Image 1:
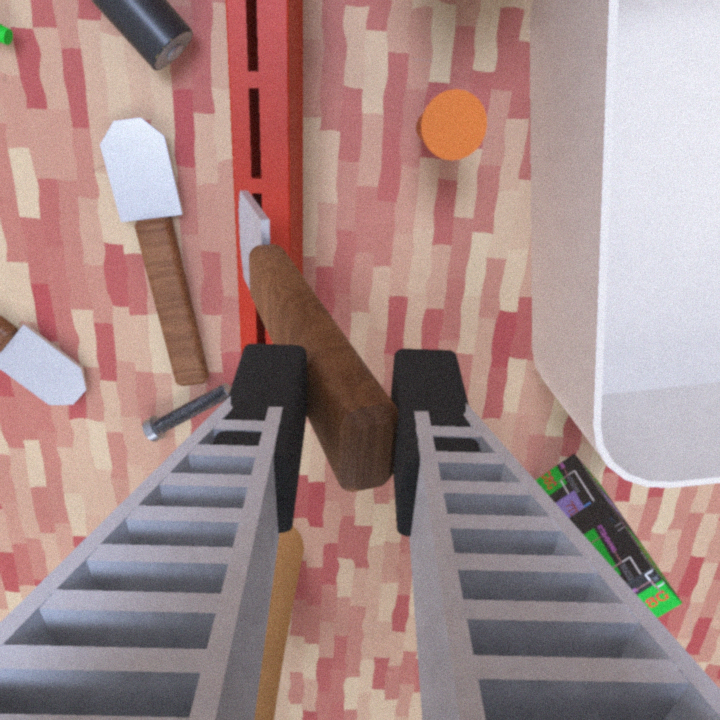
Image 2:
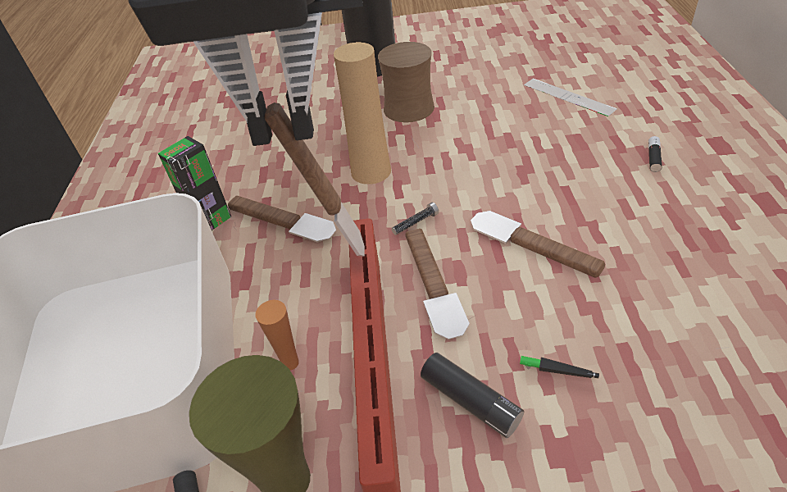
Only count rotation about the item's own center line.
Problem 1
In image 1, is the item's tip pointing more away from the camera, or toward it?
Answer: Away
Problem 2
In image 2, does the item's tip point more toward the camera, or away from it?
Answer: Away
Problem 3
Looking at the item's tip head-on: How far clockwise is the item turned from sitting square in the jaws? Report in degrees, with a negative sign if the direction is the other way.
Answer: -1
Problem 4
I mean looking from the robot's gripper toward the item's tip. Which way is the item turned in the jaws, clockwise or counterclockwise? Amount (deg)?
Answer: 1° clockwise
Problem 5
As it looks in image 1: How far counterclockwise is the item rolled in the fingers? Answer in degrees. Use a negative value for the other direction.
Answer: -1
